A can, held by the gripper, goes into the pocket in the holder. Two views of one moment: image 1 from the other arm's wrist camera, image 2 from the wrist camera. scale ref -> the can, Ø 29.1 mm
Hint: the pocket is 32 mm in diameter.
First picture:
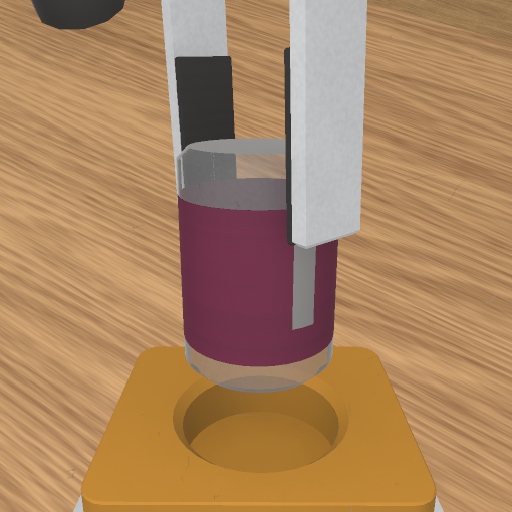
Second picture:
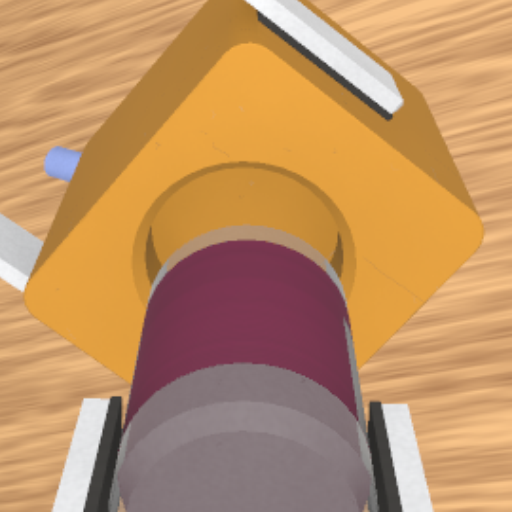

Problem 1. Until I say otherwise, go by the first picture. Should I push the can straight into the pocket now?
Yes. It's lined up and straight, so push it straight in.
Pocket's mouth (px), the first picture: [260, 409]
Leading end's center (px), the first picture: [258, 356]
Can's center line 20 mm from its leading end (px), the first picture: [258, 261]
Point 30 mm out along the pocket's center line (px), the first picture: [260, 272]
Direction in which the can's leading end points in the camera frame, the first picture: [0.00, 0.96, 0.29]
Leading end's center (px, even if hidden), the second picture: [247, 307]
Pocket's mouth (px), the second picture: [244, 265]
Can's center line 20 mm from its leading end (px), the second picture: [245, 396]
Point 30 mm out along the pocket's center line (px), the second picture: [240, 386]
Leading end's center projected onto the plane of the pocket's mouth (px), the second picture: [248, 265]
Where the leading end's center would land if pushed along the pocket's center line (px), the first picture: [258, 408]

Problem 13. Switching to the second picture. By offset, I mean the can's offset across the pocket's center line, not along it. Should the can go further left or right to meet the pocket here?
left

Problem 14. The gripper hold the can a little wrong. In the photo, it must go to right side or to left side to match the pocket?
Left side
